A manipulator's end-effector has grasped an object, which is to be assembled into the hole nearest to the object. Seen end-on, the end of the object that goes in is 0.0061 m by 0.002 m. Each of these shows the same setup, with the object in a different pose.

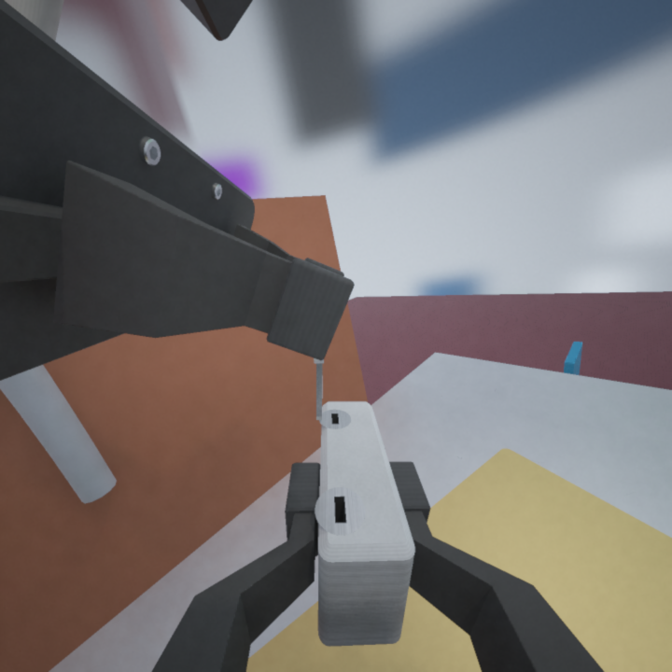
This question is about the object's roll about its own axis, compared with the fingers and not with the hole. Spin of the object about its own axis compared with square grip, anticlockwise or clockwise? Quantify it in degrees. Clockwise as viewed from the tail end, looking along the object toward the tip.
0°

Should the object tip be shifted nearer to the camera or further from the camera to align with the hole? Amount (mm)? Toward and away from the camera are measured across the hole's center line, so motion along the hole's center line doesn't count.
further, 0.1 mm
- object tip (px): (319, 418)
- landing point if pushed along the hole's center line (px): (319, 418)

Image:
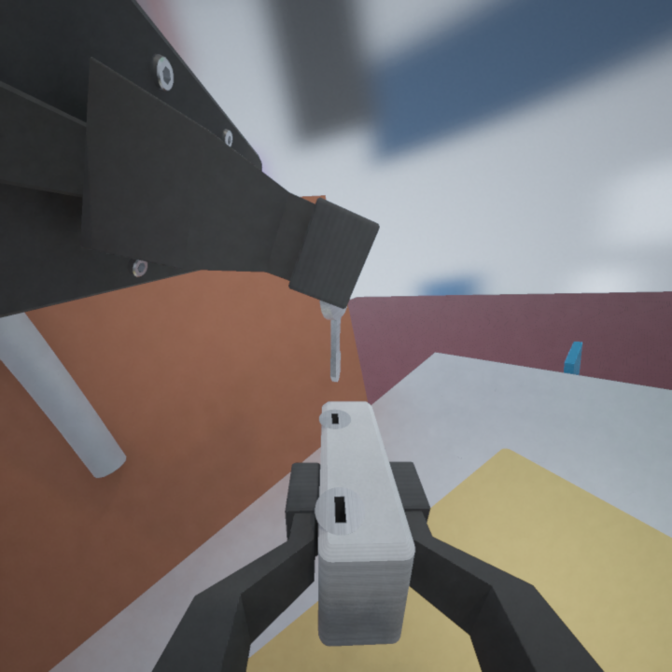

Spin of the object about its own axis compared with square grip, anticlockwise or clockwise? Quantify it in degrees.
clockwise, 19°

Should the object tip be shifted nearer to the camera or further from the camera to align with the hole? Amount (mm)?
nearer, 3.2 mm
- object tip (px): (335, 380)
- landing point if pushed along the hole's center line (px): (334, 413)

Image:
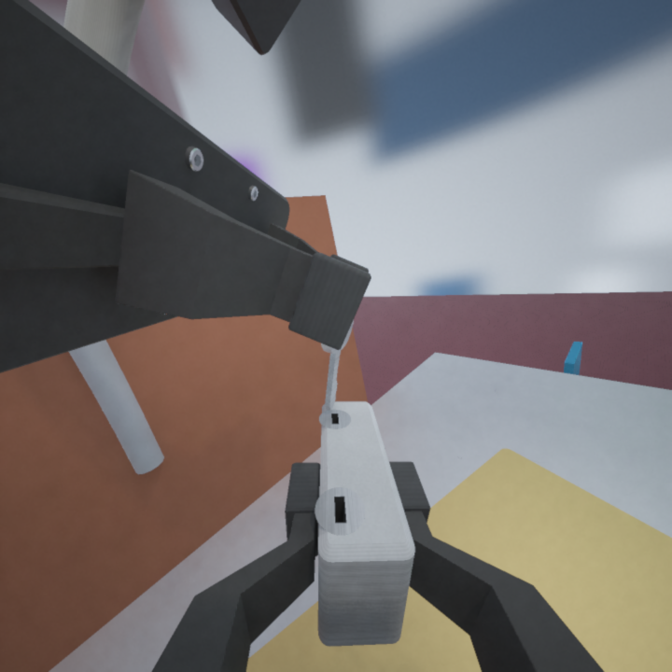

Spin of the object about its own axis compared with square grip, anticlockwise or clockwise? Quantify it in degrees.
clockwise, 15°

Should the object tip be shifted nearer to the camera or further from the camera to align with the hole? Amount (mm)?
nearer, 3.1 mm
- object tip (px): (329, 408)
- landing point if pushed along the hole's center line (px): (329, 413)

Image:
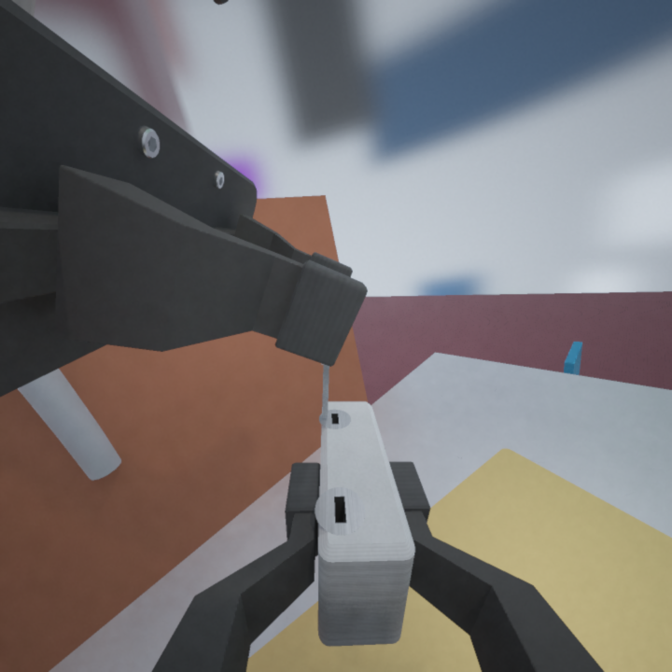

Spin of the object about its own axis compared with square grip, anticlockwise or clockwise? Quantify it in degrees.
0°

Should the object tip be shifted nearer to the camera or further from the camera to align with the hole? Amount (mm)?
nearer, 0.1 mm
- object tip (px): (324, 416)
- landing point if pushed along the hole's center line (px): (324, 418)

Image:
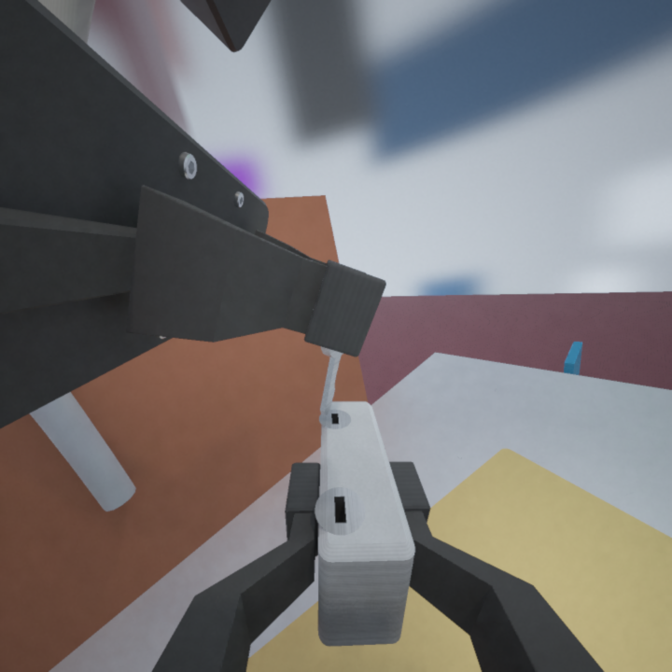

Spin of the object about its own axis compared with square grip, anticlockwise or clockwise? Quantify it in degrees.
clockwise, 27°

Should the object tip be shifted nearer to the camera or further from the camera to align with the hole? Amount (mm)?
nearer, 0.7 mm
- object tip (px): (324, 413)
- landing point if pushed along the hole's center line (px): (324, 417)

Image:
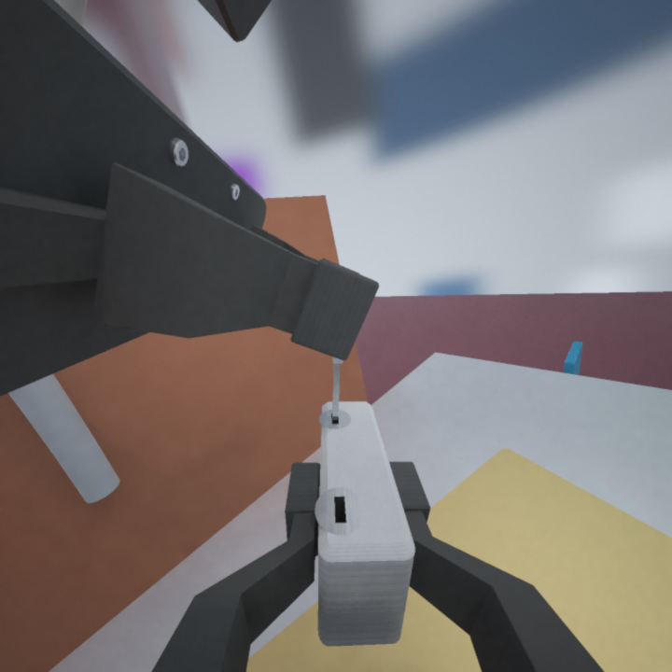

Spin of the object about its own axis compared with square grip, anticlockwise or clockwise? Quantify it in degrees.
0°

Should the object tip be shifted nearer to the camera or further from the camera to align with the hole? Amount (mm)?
0.0 mm
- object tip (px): (335, 418)
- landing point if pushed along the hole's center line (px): (335, 418)

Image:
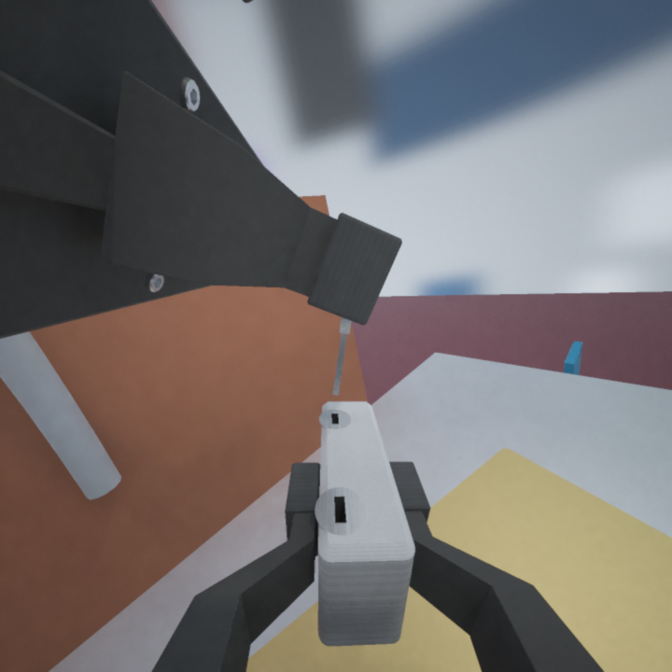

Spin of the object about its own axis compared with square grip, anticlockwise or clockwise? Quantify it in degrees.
clockwise, 7°

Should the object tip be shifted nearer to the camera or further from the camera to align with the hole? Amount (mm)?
0.0 mm
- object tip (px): (335, 393)
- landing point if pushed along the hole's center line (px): (335, 418)

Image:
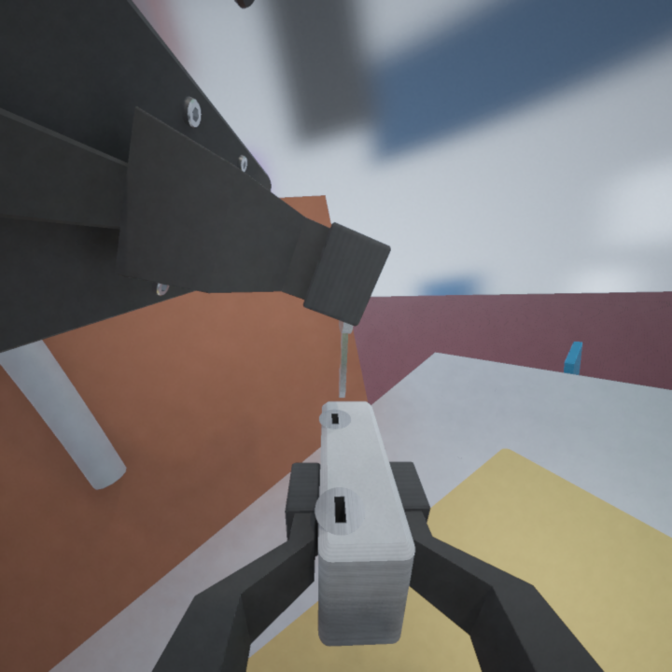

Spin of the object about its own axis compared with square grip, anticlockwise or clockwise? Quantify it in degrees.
anticlockwise, 1°

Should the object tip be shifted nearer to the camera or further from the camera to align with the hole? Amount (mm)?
nearer, 0.4 mm
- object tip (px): (341, 396)
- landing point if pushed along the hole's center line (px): (340, 418)
